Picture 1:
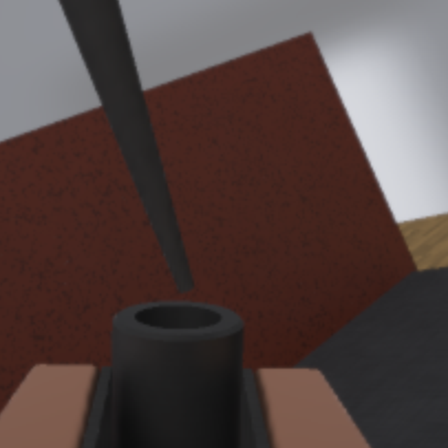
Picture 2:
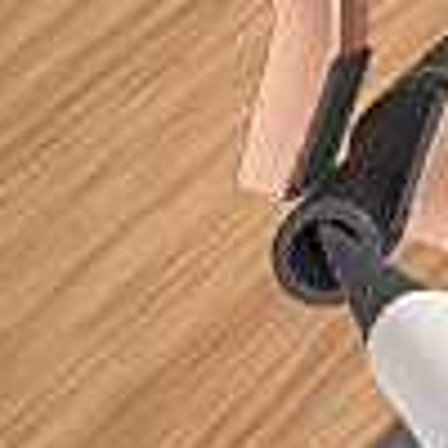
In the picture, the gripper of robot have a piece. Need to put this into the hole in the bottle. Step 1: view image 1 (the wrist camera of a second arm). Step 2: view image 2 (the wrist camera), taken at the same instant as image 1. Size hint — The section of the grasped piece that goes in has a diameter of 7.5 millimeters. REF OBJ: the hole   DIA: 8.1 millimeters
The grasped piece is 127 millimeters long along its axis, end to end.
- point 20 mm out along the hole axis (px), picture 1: (182, 100)
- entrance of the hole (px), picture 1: (178, 316)
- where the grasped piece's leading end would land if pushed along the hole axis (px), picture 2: (330, 220)
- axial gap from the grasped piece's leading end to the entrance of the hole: 3 mm
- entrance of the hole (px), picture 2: (325, 254)
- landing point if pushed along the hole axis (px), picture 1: (185, 328)
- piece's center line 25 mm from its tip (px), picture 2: (365, 278)
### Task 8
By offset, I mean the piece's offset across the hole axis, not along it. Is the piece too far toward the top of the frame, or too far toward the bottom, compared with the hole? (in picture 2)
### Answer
Too far toward the top
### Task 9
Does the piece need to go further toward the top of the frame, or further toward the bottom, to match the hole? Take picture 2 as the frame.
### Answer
Further toward the bottom
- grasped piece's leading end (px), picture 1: (186, 288)
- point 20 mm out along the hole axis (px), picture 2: (280, 309)
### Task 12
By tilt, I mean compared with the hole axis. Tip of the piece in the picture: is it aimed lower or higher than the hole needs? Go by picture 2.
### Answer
lower
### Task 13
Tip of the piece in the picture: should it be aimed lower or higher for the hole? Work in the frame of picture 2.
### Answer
higher
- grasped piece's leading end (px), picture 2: (323, 228)
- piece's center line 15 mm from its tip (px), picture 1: (132, 129)
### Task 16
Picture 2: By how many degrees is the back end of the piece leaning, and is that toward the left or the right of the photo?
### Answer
21°, toward the right.
